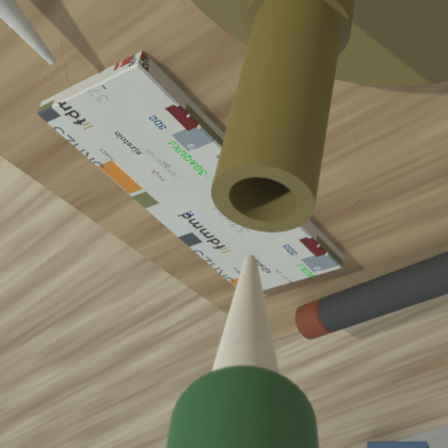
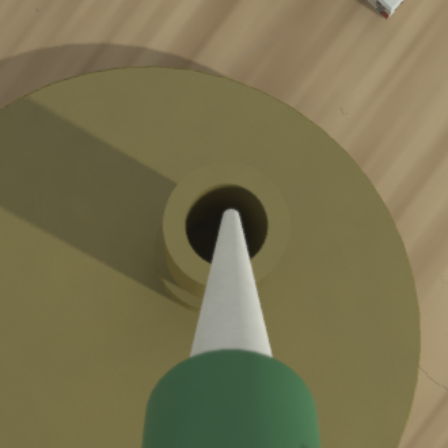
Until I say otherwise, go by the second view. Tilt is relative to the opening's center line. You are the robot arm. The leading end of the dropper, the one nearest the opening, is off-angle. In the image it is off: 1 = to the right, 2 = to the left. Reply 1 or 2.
1
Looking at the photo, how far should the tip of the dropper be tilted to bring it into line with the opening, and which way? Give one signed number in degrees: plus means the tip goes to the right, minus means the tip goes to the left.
-3°
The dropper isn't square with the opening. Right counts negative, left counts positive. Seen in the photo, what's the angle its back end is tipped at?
3°
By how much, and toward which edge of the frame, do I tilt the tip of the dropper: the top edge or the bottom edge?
31° toward the bottom edge
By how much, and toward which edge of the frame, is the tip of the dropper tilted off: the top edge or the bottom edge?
31° toward the top edge
